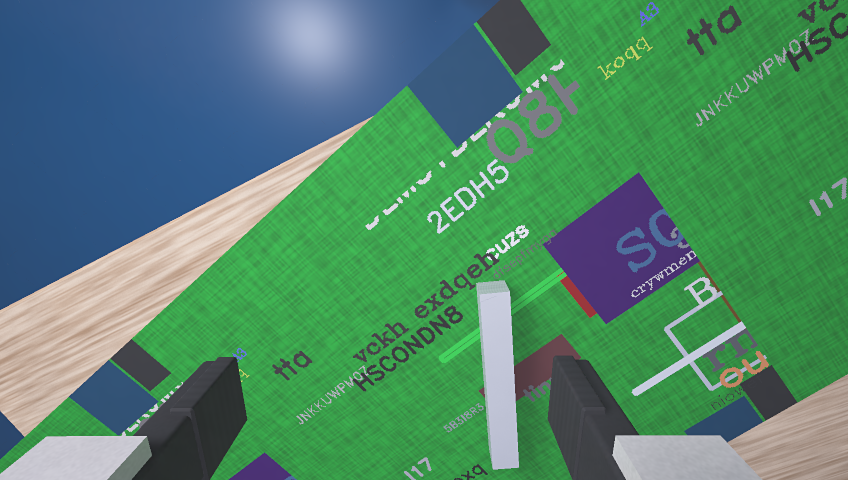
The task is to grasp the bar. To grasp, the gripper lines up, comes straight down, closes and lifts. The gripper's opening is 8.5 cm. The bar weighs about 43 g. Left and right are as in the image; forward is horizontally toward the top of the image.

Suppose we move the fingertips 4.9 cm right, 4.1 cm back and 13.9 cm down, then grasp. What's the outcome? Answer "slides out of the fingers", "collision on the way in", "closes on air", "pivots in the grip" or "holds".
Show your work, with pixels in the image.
Open fingertips: (424, 304) and (555, 303)
Their height above the table: 0.9 cm
Way in: clear.
The fingers overlap it by 0.9 cm from their tips.
Width at the pads: 2.0 cm
Once gripped, the pads press on it head-on.
Weight: about 43 g
Center of mass: (498, 378), 5.7 cm horizontally from the middle of where it's gripped
The pads can hold that.
Answer: holds

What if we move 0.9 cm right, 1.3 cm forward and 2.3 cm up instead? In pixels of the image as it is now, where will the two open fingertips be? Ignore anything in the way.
(225, 405) and (629, 404)

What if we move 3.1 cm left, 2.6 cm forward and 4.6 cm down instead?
(208, 250) and (435, 248)

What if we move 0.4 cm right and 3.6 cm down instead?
(298, 325) and (530, 324)

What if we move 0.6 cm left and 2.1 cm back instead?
(232, 450) and (522, 450)

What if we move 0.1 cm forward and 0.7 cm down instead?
(254, 368) and (542, 367)

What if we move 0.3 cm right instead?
(254, 389) and (561, 388)

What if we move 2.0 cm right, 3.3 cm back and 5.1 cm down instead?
(354, 377) and (553, 376)

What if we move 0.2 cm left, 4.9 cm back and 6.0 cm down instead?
(313, 393) and (497, 393)
